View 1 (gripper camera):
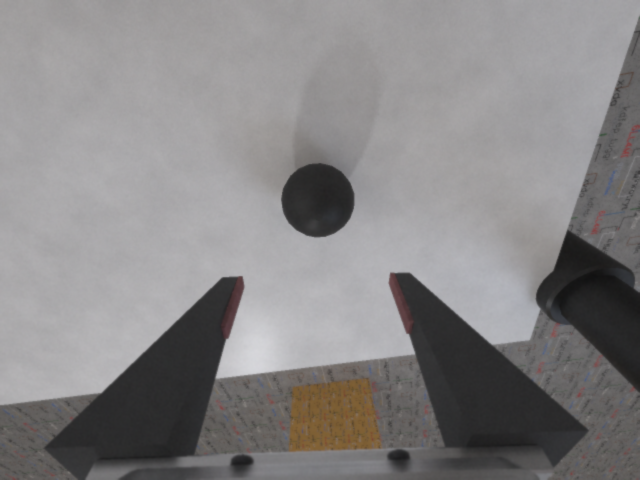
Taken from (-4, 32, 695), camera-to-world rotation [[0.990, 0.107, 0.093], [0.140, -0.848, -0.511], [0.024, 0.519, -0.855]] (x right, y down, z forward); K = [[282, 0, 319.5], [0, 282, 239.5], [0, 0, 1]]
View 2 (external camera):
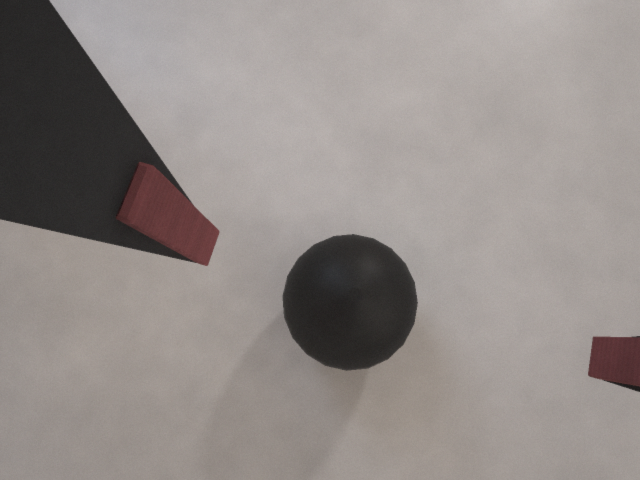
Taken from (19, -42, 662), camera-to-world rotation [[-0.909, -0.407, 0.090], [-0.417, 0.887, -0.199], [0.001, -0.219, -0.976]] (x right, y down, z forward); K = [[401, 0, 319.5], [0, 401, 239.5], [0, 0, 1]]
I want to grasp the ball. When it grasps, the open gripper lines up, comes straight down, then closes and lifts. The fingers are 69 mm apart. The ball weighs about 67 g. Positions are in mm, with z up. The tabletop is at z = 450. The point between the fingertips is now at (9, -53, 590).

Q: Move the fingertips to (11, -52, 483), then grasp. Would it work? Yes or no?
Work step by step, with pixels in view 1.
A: Open fingertips: (274, 194) and (360, 192)
Their height above the table: 33 mm
Way in: clear.
The fingers overlap it by 26 mm from their tips.
Width at the pads: 57 mm
Once gripped, the pads press on it about 15° from head-on.
Weight: about 67 g
Center of mass: (318, 201), 8 mm horizontally from the middle of where it's gripped
The pads can hold that.
Answer: Yes
